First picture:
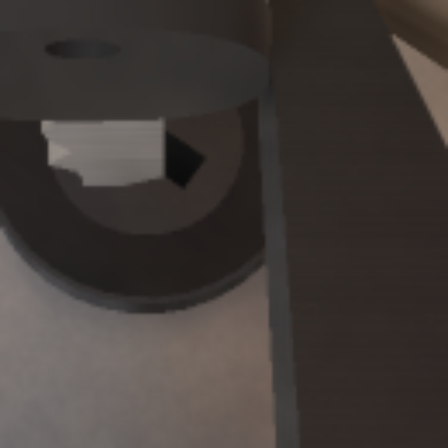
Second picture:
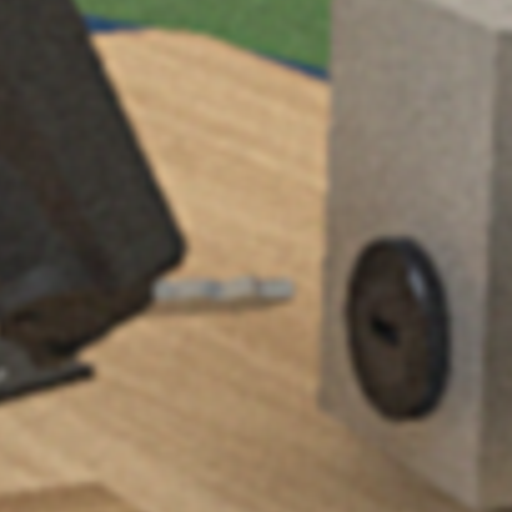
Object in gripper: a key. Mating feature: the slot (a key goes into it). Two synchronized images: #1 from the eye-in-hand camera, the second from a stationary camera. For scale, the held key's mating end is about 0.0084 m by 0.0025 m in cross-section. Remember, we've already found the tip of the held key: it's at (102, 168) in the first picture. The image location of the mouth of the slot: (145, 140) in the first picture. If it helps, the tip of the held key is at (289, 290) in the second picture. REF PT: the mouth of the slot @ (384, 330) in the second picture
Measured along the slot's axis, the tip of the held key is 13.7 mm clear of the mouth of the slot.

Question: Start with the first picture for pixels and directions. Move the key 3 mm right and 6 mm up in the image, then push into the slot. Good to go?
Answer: No. Swing the key's rear end 2 deg up in the image, pivoting on its tip. Roll it 35 deg clockwise, as seen from its rear end. Then make that move, and guide it straight in.

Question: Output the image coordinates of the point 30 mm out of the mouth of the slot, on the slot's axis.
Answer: (153, 10)

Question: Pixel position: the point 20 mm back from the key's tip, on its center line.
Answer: (92, 95)

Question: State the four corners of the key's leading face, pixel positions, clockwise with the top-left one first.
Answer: (83, 150), (120, 150), (120, 186), (83, 186)

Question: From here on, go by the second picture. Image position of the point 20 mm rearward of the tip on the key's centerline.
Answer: (149, 297)

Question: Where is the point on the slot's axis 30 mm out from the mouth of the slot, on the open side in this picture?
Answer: (176, 353)

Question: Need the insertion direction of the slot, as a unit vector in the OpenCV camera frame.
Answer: [0.88, -0.03, 0.48]

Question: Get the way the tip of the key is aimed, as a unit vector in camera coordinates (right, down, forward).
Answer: [0.87, 0.01, 0.49]

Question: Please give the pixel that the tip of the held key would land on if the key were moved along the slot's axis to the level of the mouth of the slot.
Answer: (383, 280)

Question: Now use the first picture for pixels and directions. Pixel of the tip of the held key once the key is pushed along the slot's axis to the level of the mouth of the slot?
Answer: (102, 216)

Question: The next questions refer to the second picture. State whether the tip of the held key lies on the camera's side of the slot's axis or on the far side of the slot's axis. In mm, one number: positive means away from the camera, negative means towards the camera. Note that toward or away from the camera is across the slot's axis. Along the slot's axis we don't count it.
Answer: -1
